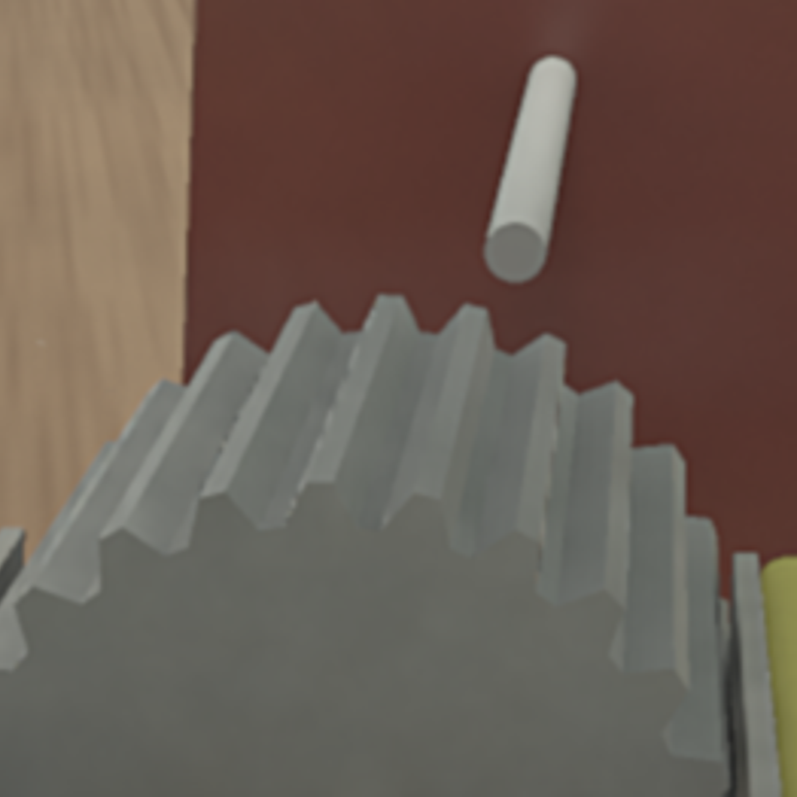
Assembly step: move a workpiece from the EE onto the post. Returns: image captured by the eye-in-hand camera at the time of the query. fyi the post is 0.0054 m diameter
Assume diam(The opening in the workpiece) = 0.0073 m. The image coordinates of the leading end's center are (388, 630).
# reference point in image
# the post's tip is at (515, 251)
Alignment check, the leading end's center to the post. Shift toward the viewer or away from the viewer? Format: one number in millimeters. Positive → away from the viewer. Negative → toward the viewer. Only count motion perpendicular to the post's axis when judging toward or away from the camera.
-2.9

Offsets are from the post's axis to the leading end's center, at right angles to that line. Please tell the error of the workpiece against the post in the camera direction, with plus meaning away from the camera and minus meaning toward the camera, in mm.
+2.9 mm

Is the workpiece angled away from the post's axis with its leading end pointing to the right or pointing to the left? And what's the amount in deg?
0 degrees
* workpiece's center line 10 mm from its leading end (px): (352, 770)
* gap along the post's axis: 43.0 mm
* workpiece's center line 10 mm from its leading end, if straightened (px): (352, 770)
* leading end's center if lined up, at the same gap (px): (441, 593)
